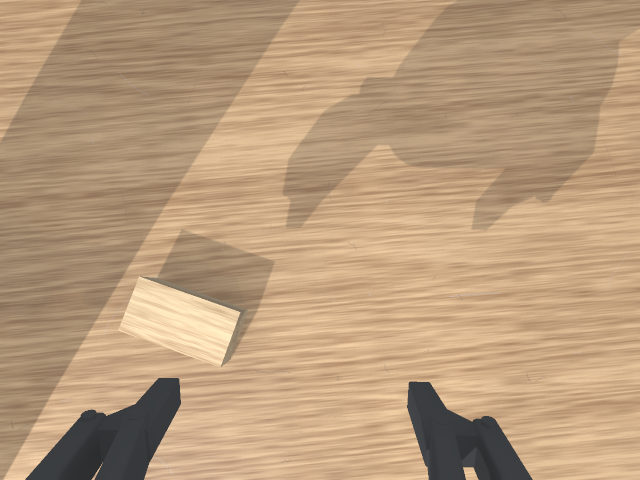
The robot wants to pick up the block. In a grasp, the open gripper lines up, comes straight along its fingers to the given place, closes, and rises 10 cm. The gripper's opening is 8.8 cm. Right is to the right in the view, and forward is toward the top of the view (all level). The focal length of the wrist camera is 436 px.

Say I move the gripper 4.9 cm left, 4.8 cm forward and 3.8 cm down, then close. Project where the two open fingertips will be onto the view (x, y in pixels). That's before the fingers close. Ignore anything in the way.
[106, 270] and [288, 273]

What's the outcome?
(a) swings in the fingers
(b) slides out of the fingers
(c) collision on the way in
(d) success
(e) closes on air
e

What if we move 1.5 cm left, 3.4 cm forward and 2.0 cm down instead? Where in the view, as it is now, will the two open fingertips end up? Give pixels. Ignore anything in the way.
[162, 302] and [362, 305]

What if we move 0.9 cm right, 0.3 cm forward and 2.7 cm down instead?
[220, 371] and [417, 374]

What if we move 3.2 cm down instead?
[202, 375] and [394, 378]

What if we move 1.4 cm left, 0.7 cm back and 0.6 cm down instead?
[148, 405] and [369, 408]
